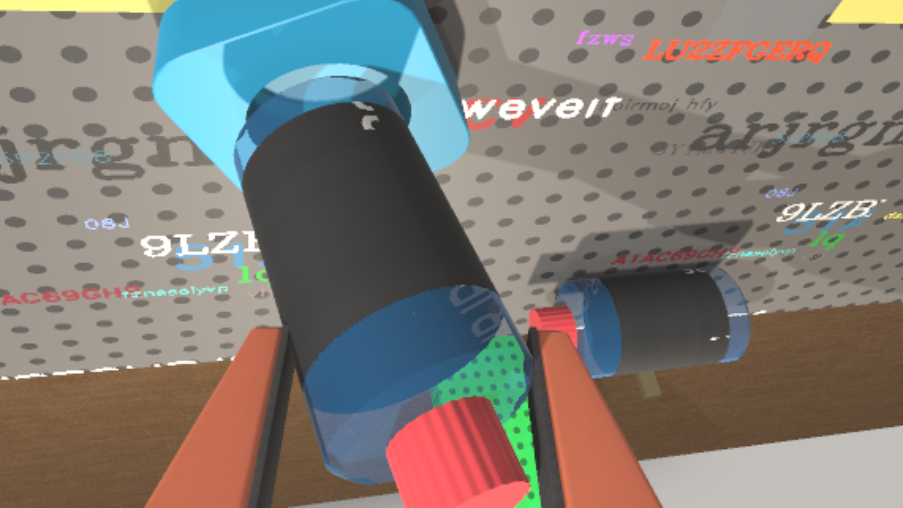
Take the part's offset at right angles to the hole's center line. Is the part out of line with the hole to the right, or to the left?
left

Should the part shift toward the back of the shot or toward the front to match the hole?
Toward the back

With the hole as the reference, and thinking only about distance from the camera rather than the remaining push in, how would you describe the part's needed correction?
Further from the camera

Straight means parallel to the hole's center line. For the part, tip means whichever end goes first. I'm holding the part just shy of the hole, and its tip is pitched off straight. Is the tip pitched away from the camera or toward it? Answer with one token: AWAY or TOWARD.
AWAY

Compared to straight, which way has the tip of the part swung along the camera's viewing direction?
Away from the camera

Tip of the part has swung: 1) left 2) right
1

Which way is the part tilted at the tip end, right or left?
Left

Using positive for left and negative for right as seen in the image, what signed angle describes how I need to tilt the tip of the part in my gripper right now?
-14°
